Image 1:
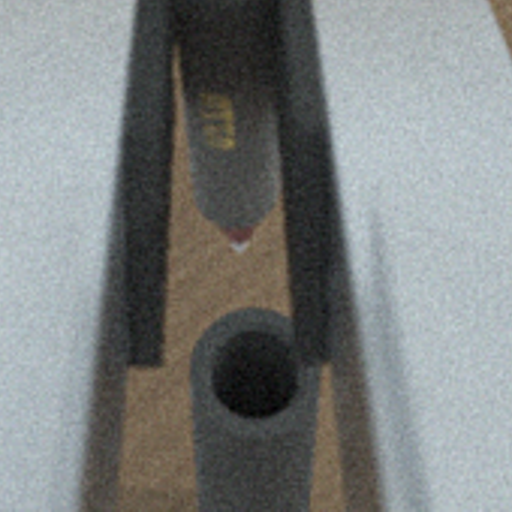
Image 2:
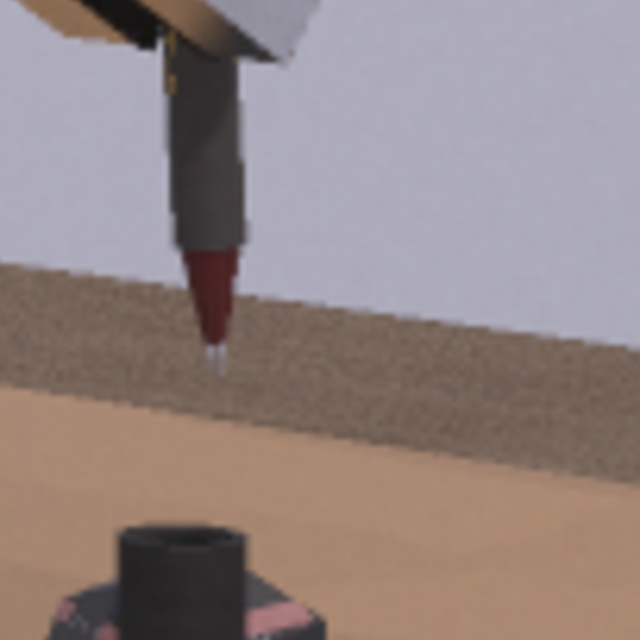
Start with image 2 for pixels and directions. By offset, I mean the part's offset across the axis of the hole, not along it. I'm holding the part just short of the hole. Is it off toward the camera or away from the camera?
It's off away from the camera.
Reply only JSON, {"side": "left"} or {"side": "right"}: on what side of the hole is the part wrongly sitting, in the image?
{"side": "right"}
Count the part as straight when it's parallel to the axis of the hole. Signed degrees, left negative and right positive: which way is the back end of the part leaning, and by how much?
-3°
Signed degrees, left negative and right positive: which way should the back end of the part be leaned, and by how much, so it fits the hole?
+3°
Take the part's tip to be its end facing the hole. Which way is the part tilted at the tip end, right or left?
Right
